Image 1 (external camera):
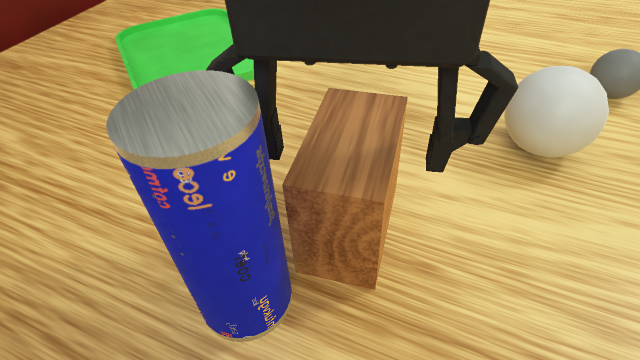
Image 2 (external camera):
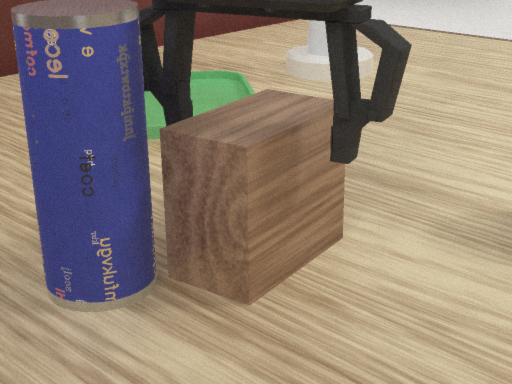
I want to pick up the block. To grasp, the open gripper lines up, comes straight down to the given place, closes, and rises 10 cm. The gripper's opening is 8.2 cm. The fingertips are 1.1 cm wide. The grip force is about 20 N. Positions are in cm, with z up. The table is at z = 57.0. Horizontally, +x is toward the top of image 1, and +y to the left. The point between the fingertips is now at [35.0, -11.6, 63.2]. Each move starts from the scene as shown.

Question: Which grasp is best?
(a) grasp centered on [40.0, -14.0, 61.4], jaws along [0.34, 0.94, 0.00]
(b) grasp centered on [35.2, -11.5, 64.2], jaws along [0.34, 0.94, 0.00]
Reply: (b)

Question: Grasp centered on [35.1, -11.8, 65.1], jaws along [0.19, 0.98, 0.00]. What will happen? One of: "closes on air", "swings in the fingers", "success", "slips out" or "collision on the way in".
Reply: closes on air

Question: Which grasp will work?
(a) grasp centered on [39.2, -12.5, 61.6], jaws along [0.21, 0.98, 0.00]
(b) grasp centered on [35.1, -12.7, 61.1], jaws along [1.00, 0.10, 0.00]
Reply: (a)

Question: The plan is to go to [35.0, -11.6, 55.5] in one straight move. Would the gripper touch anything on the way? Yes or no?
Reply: Yes

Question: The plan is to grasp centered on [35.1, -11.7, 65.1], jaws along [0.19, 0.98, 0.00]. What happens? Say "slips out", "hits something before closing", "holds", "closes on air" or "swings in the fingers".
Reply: closes on air

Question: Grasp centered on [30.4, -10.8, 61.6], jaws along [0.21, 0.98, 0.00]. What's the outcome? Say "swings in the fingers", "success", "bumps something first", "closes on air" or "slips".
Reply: bumps something first
